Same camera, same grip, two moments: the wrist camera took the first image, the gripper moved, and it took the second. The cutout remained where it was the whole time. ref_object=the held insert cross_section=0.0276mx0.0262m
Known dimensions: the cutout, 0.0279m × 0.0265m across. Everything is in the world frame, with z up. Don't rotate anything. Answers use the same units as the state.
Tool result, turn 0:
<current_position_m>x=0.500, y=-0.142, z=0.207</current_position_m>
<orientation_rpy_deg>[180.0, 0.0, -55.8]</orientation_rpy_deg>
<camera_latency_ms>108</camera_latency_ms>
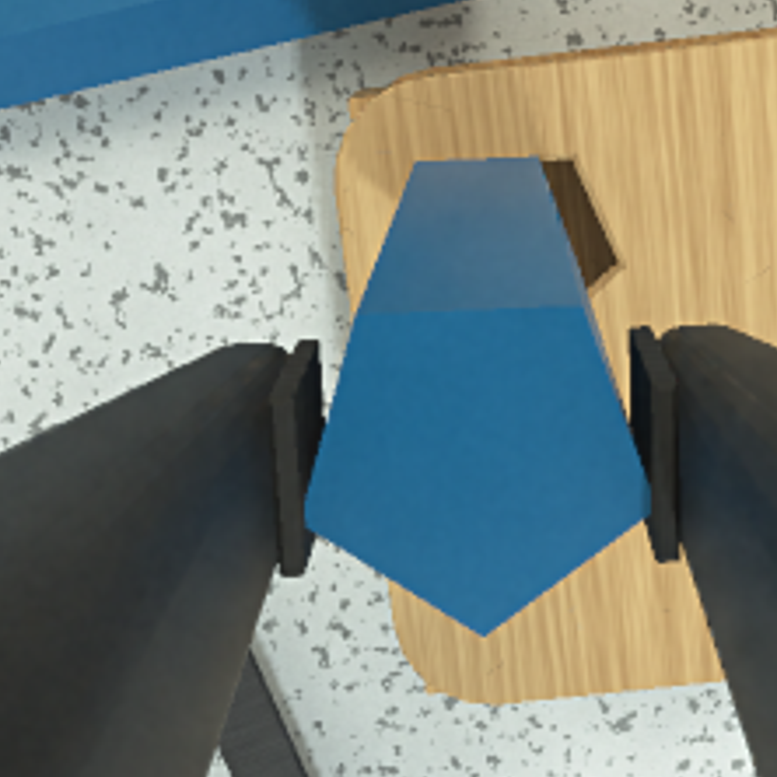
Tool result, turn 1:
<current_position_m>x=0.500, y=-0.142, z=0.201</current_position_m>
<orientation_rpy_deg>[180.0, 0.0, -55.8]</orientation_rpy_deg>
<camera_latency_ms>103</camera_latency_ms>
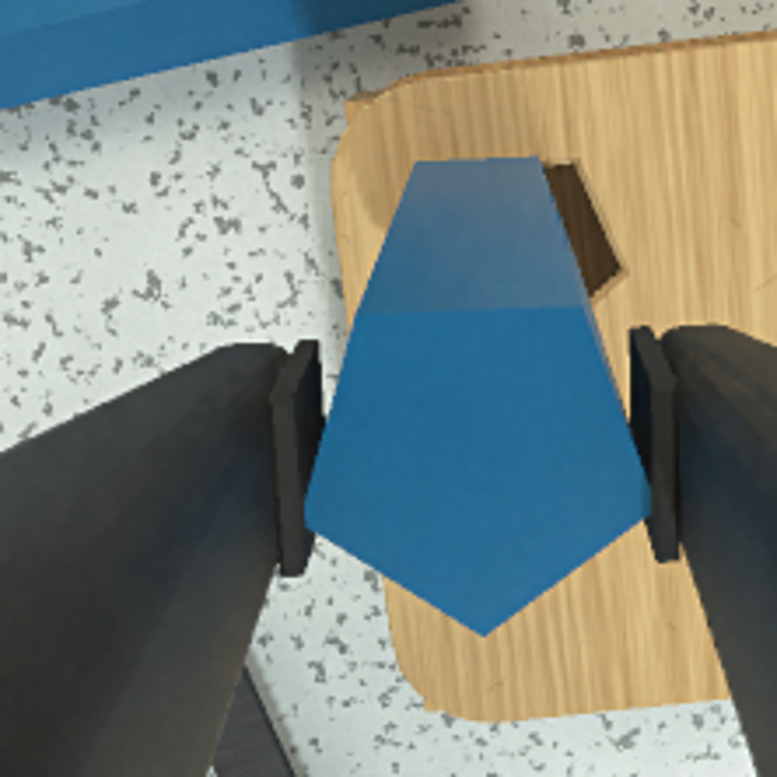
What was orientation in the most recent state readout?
[180.0, 0.0, -55.8]
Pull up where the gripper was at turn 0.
x=0.500, y=-0.142, z=0.207
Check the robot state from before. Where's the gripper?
x=0.500, y=-0.142, z=0.201
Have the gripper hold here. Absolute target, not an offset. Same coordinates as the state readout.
x=0.500, y=-0.142, z=0.201
